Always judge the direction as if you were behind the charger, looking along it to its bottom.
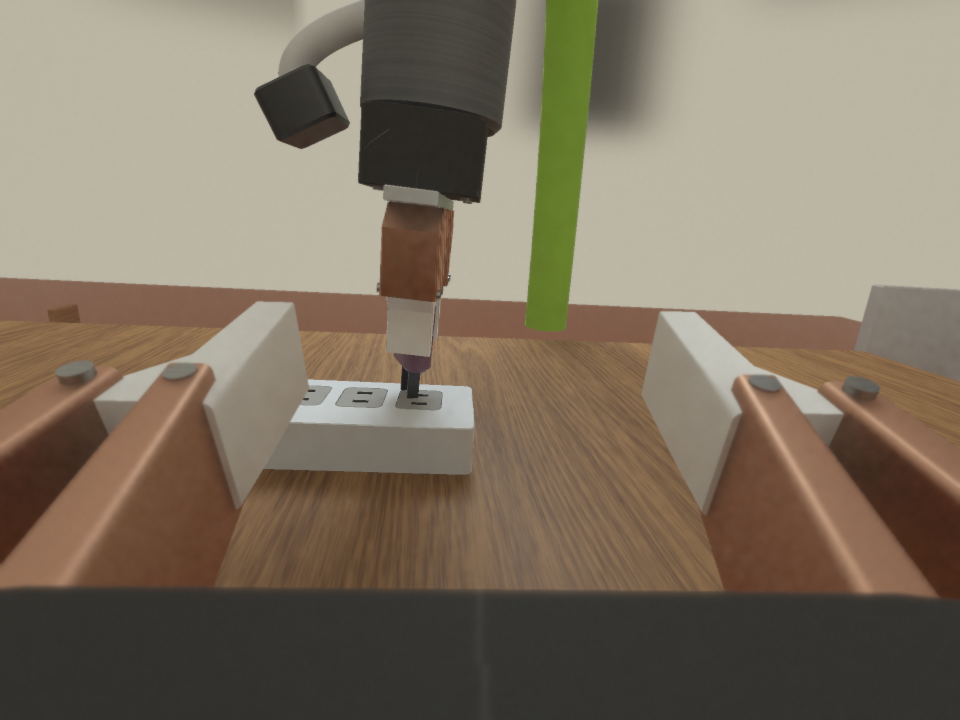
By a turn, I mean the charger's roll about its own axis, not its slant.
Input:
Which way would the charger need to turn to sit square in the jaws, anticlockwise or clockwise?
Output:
Clockwise

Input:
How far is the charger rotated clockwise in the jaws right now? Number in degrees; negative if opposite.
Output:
-24
